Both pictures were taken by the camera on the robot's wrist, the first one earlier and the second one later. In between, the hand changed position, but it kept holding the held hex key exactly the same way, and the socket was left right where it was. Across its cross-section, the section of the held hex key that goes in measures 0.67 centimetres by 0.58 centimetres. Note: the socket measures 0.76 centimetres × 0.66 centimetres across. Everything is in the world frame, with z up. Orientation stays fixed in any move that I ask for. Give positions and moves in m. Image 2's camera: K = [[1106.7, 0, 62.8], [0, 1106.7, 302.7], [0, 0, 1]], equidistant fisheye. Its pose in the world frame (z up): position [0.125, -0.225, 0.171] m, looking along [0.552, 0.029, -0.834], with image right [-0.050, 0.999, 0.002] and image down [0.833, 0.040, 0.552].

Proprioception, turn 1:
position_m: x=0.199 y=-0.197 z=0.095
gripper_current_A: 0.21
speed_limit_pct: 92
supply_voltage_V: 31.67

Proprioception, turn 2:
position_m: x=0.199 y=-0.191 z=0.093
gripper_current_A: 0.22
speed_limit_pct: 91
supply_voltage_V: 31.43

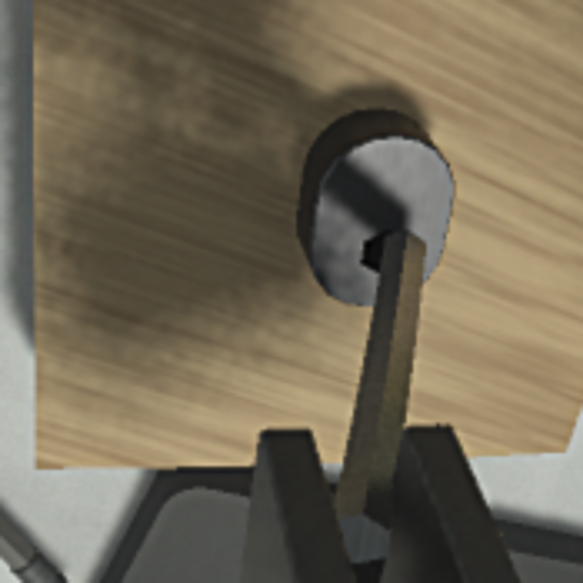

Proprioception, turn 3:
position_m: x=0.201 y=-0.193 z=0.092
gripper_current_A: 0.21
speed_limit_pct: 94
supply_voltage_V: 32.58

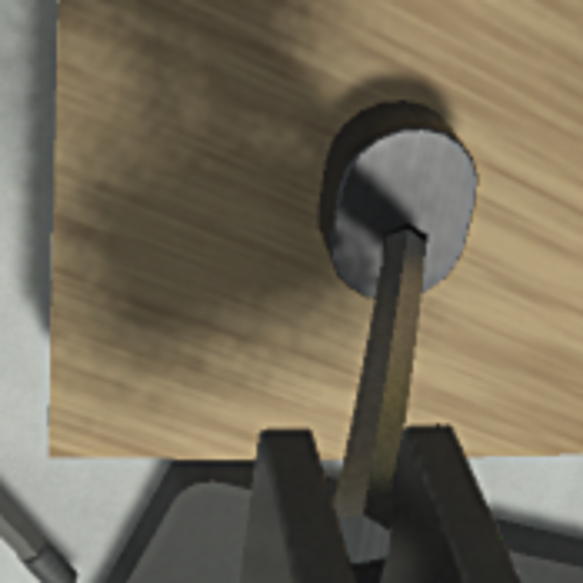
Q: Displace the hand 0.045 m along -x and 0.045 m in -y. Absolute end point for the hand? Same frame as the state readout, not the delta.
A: x=0.156 y=-0.238 z=0.092
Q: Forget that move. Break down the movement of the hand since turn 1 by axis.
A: x=0.002 y=0.004 z=-0.003
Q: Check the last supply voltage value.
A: 32.58 V
